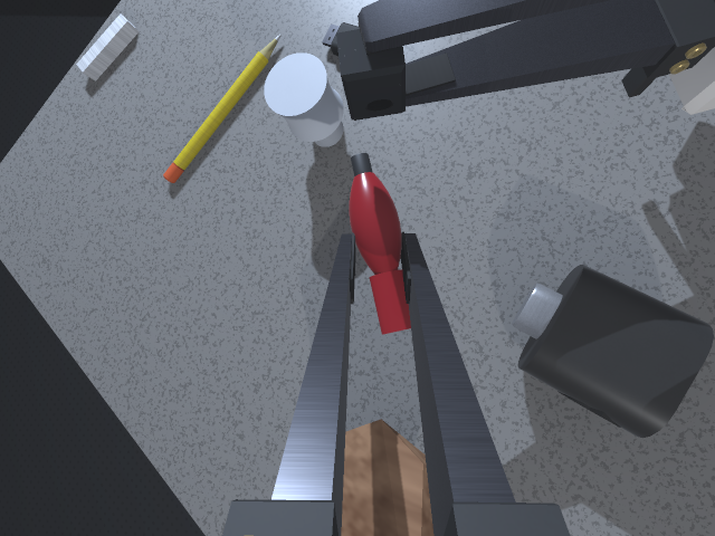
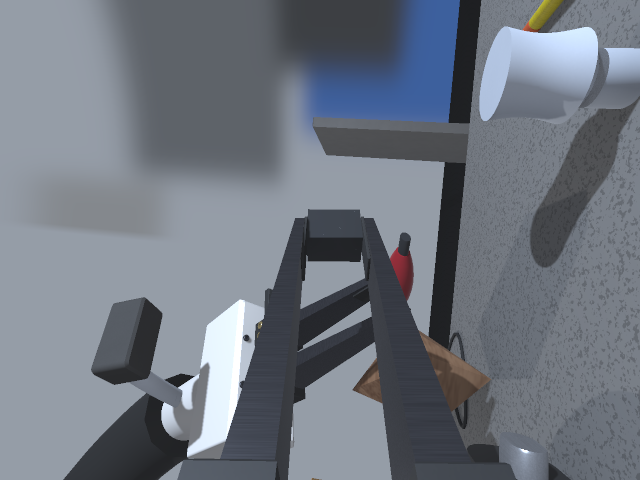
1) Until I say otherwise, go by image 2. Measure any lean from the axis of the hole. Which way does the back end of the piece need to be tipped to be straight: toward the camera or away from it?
The back end needs to be tipped away from the camera.
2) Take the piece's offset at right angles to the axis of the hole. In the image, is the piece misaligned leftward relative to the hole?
No
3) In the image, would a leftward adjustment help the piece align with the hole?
Yes
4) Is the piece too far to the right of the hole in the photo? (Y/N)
Y
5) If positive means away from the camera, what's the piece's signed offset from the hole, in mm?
+16.3 mm
